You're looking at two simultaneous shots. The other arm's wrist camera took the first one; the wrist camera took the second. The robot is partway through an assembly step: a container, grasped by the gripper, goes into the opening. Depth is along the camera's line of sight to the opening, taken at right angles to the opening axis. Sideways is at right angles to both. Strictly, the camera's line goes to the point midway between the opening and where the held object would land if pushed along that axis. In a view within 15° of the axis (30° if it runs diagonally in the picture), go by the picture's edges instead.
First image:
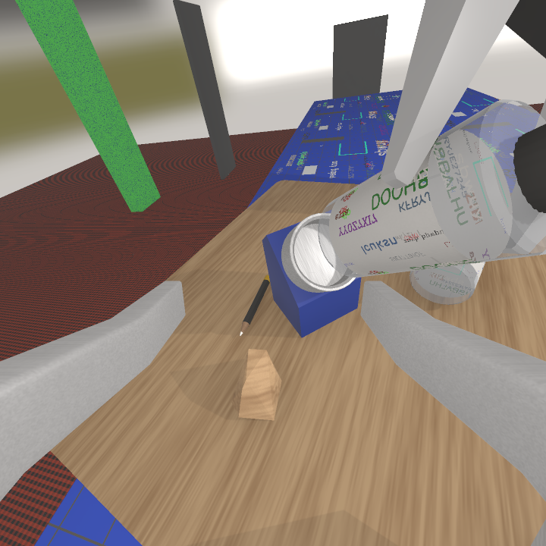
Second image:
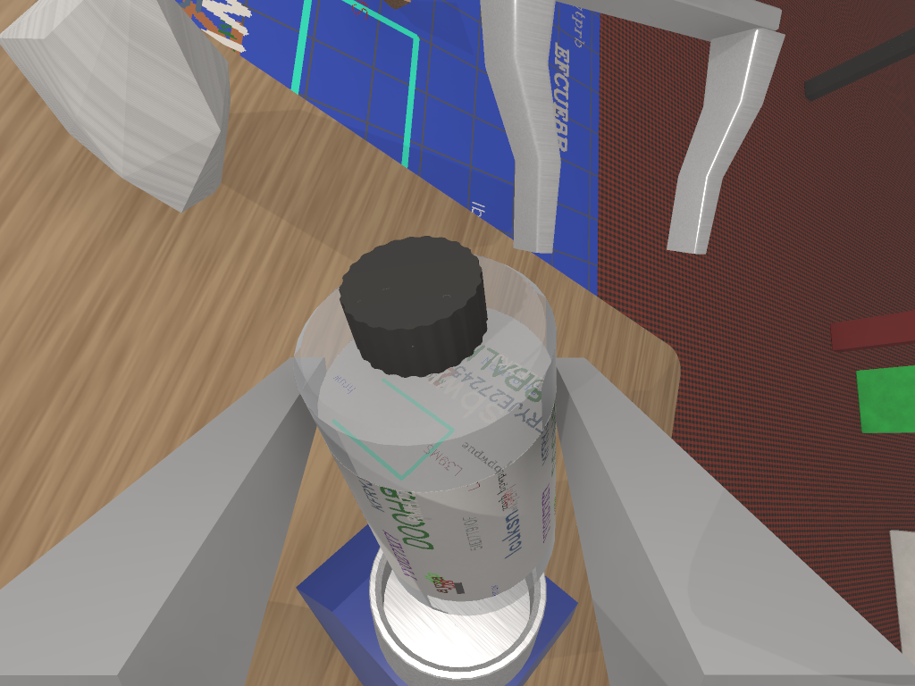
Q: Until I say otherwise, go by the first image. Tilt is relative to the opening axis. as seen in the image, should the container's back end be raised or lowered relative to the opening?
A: it should be raised.
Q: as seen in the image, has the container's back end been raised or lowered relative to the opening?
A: it's been lowered.
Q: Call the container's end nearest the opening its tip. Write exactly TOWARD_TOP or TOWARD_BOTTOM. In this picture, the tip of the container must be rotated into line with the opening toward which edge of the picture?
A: TOWARD_BOTTOM
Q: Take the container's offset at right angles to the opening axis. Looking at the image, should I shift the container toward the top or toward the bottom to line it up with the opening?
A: Shift it toward the bottom of the image.
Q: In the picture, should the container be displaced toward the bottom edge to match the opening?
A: Yes
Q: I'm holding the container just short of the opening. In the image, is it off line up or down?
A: up
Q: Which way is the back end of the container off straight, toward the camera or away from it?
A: Away from the camera, by 8°.
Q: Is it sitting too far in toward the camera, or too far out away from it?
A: Too far in toward the camera
